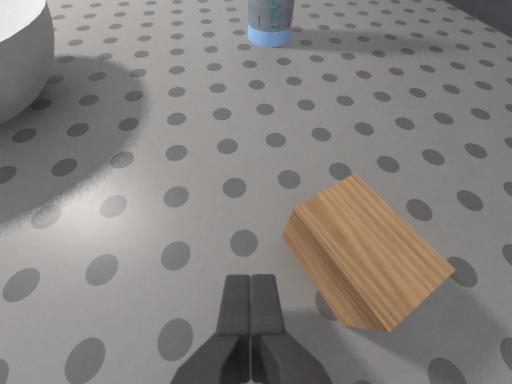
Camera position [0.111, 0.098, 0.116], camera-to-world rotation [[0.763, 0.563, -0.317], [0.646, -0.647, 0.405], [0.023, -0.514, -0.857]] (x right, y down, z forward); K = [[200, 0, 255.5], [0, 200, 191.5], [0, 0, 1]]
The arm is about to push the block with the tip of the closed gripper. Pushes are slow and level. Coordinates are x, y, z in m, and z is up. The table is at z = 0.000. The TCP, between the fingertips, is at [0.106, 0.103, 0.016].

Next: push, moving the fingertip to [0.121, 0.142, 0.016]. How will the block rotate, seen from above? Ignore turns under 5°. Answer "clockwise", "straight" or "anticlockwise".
clockwise

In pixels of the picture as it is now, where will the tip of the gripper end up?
[322, 248]

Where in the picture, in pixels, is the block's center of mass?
[348, 249]

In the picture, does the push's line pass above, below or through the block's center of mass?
Above it

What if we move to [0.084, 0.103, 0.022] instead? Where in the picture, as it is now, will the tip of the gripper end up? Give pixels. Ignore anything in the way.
[212, 256]
